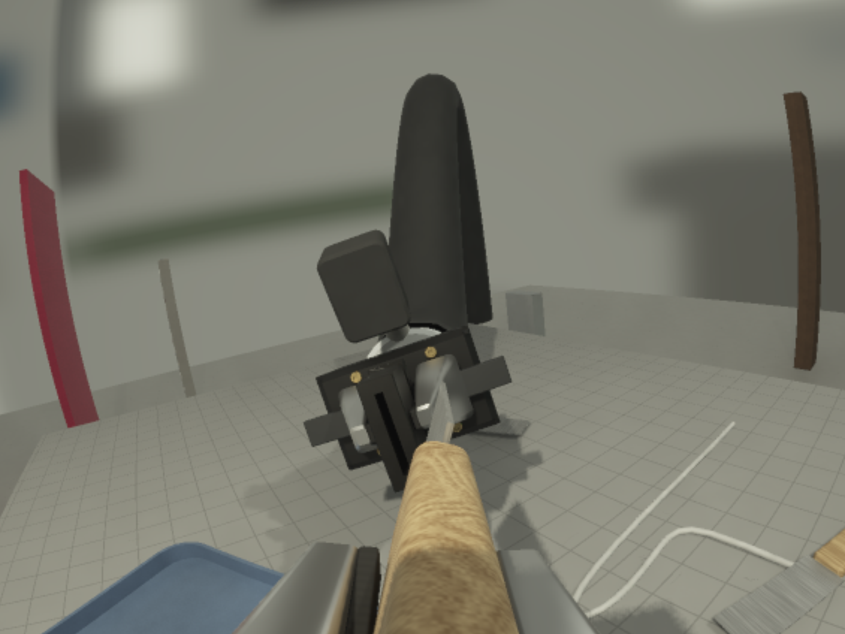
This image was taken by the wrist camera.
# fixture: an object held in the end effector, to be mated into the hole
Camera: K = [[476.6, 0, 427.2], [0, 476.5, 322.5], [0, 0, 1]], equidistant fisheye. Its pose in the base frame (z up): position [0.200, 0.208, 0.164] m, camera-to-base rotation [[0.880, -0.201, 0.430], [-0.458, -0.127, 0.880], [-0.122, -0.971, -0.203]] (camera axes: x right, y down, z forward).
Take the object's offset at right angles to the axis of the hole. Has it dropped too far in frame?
No

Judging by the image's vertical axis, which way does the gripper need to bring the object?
Down

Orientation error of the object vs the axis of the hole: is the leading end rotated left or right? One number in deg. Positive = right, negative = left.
0.0

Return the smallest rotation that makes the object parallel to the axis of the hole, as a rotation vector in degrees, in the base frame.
[0, 0, 0]

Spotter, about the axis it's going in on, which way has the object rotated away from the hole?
Clockwise

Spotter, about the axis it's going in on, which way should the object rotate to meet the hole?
Counterclockwise

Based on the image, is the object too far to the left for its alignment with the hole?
No

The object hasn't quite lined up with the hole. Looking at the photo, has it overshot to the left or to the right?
It has overshot to the right.

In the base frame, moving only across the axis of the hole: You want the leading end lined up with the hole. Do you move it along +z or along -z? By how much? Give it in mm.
-z, 3.6 mm

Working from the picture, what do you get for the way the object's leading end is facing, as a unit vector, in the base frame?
[0.44, 0.87, -0.22]

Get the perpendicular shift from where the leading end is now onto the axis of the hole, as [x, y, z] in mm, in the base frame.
[-11.6, 4.9, -3.6]

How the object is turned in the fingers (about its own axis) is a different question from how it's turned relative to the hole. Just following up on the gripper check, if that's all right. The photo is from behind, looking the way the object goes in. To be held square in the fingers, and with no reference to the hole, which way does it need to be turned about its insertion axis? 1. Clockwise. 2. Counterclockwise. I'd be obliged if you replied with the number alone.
2

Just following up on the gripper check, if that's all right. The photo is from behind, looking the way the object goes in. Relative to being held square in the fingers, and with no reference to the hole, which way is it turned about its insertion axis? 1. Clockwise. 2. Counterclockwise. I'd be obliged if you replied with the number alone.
1

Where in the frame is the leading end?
(432, 422)

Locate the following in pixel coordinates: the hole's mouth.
(393, 434)

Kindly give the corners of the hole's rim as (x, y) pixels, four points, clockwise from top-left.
(374, 394), (382, 391), (412, 473), (403, 475)

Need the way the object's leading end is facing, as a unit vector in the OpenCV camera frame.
[0.01, 0.02, 1.00]

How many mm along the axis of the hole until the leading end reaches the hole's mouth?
Can't tell exactly from nearly end-on: roughly 0 to 13 mm. A look from the side would help.

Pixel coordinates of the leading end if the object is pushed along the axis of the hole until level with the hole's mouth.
(432, 418)

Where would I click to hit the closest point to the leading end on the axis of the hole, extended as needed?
(391, 439)
